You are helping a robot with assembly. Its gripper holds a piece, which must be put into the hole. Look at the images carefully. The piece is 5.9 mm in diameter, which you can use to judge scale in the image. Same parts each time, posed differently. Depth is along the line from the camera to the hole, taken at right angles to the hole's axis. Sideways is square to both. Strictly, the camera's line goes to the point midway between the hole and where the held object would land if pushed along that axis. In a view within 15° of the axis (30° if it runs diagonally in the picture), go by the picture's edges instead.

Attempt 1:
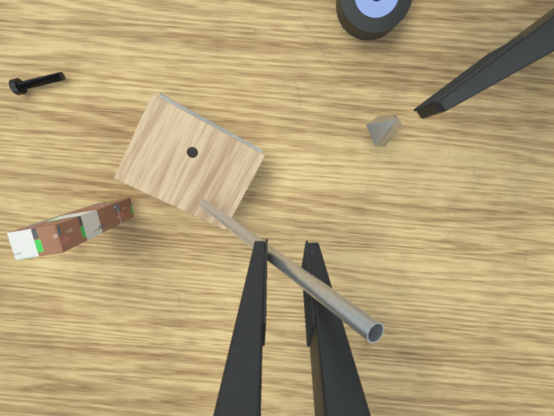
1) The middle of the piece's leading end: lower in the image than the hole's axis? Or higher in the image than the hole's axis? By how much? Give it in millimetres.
32.0 mm lower
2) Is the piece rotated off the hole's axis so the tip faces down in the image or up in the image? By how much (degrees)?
1 degree down
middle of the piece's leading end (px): (203, 203)
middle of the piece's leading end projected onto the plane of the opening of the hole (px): (204, 198)

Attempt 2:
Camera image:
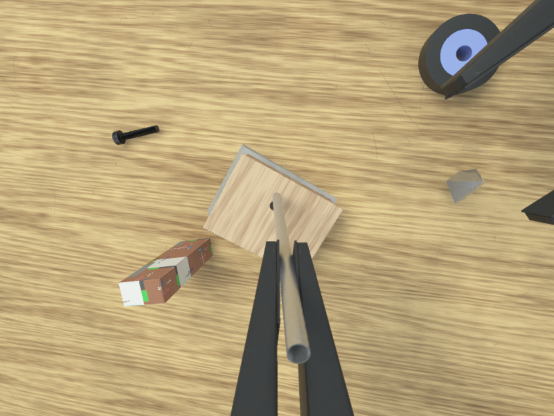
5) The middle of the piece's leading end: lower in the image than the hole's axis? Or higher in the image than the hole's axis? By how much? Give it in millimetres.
7.6 mm higher
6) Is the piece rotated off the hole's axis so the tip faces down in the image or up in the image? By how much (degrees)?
0 degrees
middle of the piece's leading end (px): (276, 196)
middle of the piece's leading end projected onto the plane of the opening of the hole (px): (276, 195)

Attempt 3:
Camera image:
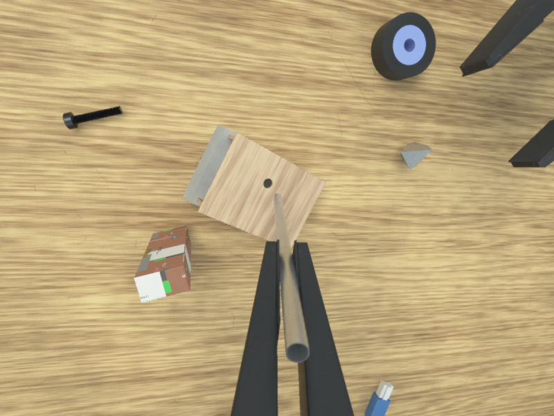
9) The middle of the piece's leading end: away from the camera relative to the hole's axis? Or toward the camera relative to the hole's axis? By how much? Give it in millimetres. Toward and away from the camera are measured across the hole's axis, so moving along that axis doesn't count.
3.5 mm away
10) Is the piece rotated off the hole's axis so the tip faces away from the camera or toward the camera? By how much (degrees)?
19 degrees away
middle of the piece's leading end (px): (277, 197)
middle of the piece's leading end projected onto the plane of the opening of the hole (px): (268, 191)

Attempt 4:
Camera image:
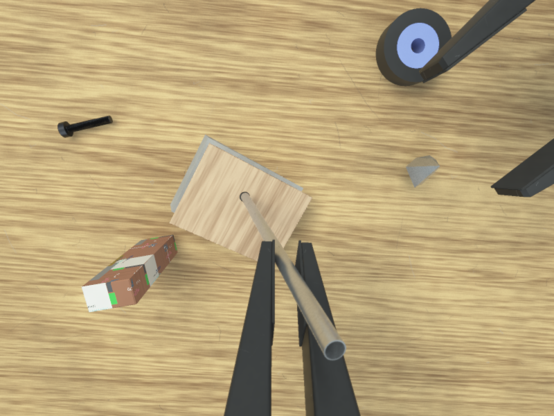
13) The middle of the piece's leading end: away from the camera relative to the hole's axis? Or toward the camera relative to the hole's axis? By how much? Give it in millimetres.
0.6 mm toward
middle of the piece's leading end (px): (245, 197)
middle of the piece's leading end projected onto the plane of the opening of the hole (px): (244, 195)
